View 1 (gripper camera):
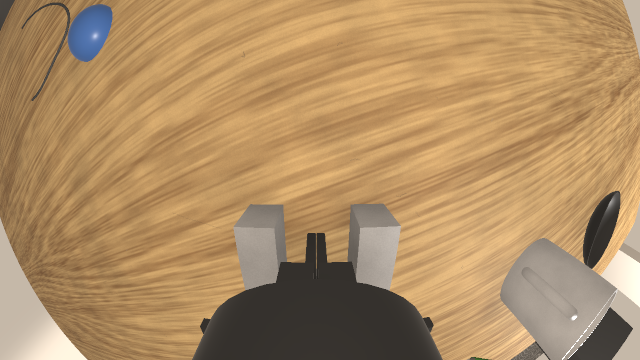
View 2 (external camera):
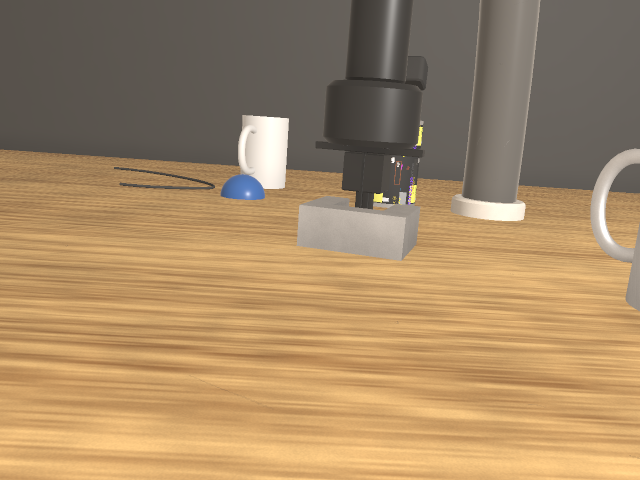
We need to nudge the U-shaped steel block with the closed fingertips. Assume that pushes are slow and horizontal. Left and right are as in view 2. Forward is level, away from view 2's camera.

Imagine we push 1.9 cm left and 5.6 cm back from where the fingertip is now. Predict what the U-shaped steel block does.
It slides along with almost no turn.
